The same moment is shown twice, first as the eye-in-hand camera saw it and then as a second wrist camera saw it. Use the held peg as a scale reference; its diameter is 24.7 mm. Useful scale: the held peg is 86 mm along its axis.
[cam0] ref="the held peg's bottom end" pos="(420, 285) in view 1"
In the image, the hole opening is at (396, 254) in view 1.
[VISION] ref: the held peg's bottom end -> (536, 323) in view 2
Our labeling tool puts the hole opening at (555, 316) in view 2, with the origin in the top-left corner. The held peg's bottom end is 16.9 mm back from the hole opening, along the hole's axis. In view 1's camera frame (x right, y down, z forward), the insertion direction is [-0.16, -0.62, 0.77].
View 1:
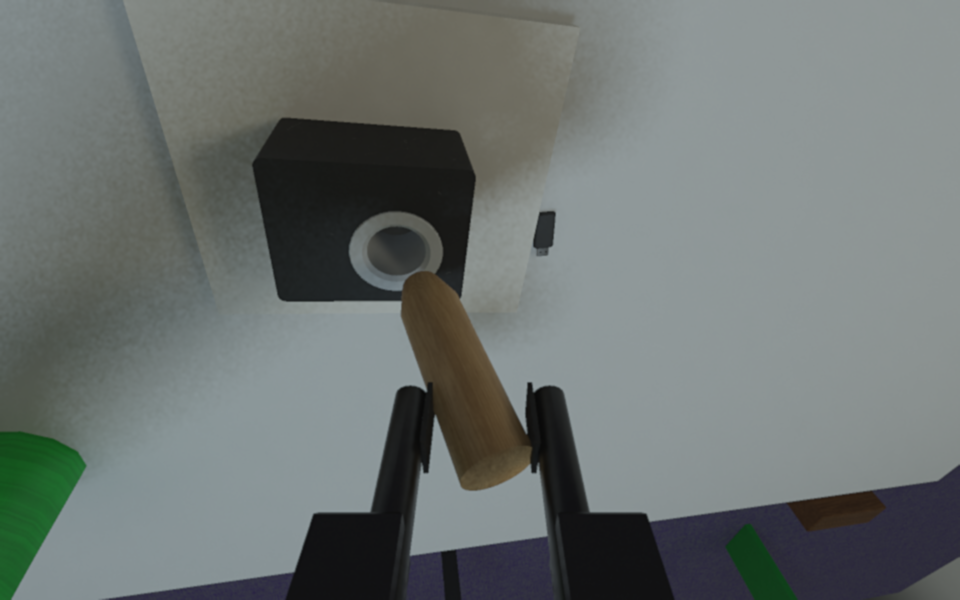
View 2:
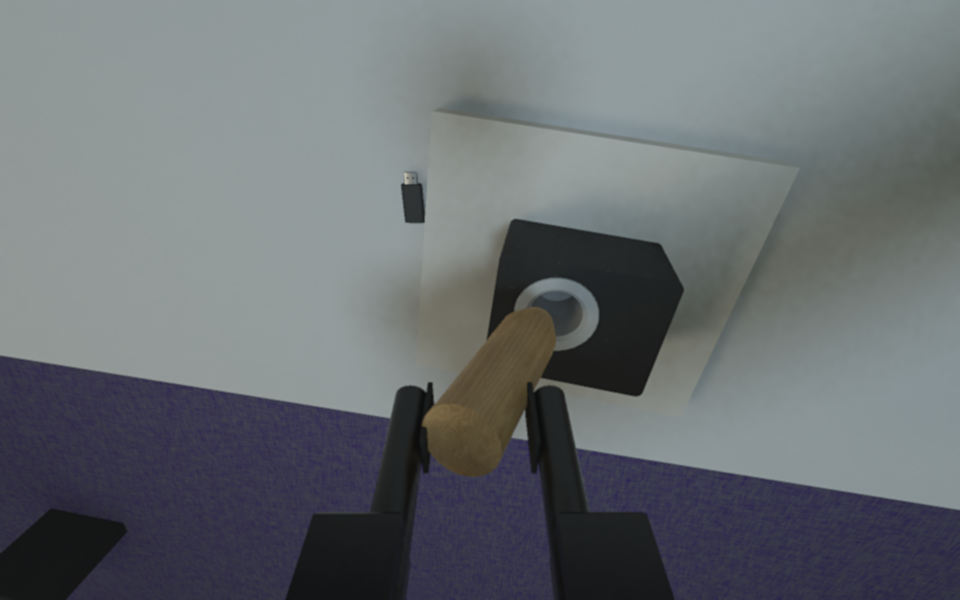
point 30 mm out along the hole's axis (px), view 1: (397, 295)
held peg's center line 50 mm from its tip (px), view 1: (459, 376)
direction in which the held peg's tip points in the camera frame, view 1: [-0.36, -0.67, 0.65]
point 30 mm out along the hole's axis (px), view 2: (555, 352)
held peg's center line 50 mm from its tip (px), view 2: (500, 378)
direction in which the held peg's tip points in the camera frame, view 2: [0.36, -0.35, 0.86]
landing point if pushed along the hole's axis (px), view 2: (537, 304)
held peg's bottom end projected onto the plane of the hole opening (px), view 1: (418, 263)
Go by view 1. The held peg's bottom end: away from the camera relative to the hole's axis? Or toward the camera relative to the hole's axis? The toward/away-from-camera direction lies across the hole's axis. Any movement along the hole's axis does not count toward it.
away
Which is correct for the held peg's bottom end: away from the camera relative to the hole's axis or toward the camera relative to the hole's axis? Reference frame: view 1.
away
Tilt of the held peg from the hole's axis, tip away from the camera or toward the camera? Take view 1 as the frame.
toward
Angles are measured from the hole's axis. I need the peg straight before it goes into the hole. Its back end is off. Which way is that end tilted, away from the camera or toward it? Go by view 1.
Away from the camera.
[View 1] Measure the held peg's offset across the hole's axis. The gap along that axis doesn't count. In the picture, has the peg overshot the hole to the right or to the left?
It has overshot to the right.
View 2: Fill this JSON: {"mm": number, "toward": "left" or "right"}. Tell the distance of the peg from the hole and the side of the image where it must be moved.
{"mm": 9, "toward": "right"}
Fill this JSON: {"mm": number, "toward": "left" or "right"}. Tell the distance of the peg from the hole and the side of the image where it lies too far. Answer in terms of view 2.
{"mm": 9, "toward": "left"}
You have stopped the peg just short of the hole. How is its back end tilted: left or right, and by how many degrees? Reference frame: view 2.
Left, 12.1°
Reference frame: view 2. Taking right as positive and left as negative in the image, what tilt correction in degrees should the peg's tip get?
-12.1°
